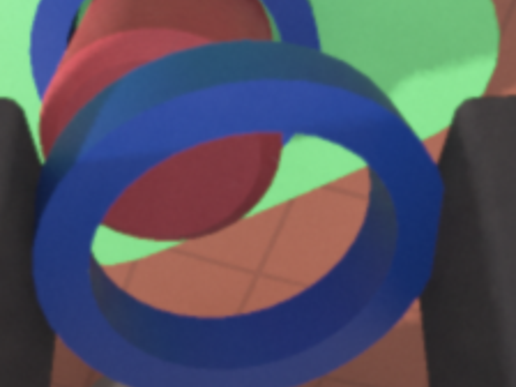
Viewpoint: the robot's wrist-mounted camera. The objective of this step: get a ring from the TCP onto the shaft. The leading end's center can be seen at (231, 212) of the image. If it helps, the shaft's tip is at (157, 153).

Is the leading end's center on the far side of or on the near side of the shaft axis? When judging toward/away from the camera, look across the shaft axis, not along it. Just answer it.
Far side
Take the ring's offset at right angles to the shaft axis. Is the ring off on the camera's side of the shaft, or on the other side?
the other side
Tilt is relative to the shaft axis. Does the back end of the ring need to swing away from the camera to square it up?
No
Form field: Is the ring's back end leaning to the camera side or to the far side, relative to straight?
The back end leans 2.1° to the far side.
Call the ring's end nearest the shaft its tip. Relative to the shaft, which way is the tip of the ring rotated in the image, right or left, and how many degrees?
Left, 11.5 degrees
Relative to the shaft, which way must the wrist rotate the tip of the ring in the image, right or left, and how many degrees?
Right, 11.5 degrees
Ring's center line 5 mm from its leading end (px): (243, 250)
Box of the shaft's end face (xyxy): [56, 60, 260, 236]
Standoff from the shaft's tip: 0.005 m
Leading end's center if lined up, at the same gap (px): (151, 186)
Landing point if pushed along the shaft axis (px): (231, 179)
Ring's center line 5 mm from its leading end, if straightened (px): (230, 248)
